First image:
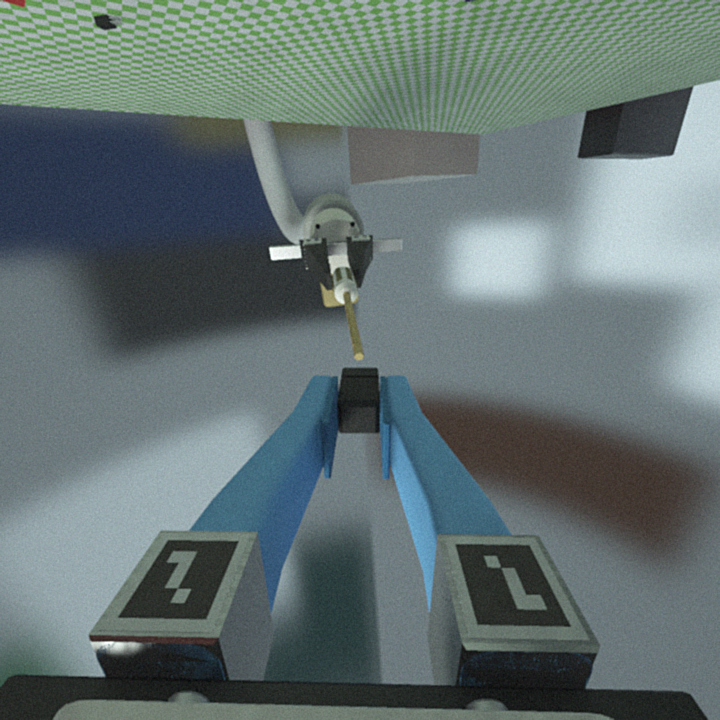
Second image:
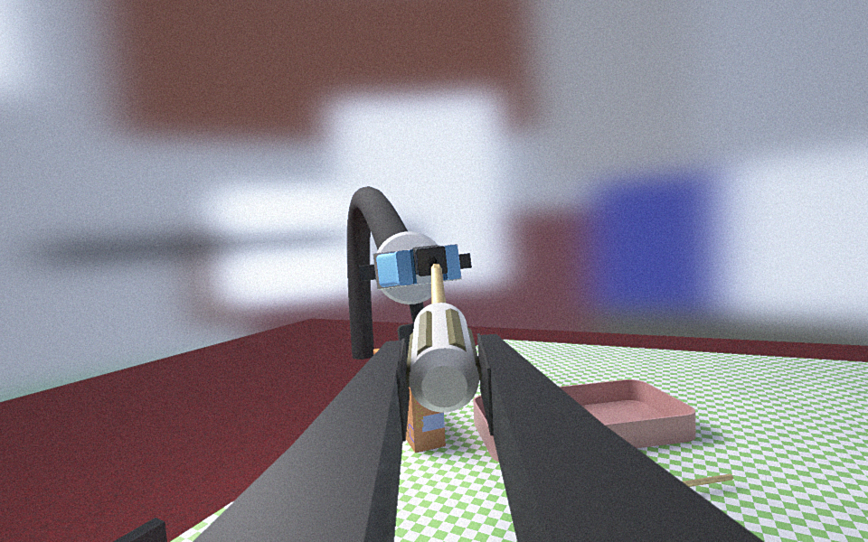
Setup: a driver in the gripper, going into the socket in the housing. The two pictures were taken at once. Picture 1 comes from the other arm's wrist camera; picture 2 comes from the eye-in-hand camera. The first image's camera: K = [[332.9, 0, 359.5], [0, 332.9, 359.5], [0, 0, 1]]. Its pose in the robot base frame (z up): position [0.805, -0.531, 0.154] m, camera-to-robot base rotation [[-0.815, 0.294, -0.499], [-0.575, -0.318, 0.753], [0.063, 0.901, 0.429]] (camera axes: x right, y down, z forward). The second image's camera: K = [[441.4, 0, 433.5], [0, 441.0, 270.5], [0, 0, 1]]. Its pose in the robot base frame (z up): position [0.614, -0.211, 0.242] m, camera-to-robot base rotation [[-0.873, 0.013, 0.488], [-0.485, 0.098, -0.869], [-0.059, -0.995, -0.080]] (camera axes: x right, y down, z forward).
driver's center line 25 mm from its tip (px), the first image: [354, 333]
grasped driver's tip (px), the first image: [359, 356]
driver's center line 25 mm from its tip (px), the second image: [437, 280]
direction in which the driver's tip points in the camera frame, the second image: [-0.01, -0.23, 0.97]
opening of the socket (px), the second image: [432, 261]
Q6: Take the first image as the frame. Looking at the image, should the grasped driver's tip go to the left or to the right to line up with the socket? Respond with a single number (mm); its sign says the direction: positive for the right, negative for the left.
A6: 1
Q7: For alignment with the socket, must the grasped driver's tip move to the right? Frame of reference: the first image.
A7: yes
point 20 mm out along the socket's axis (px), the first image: [361, 362]
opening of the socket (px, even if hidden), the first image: [360, 382]
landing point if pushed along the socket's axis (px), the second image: [430, 265]
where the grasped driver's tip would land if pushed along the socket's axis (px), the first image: [358, 378]
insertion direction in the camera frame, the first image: [-0.02, 0.44, -0.90]
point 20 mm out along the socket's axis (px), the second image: [437, 263]
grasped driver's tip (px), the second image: [436, 268]
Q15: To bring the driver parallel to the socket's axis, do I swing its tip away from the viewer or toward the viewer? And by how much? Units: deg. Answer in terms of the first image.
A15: 7 degrees toward
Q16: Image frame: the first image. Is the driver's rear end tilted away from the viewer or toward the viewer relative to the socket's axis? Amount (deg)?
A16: 7 degrees toward
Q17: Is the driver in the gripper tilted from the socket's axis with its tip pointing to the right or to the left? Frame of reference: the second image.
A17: right
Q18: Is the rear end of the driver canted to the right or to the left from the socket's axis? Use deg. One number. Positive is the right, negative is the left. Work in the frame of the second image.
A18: -7
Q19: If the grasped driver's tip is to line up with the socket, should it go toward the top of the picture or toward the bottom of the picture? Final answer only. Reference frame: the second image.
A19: up
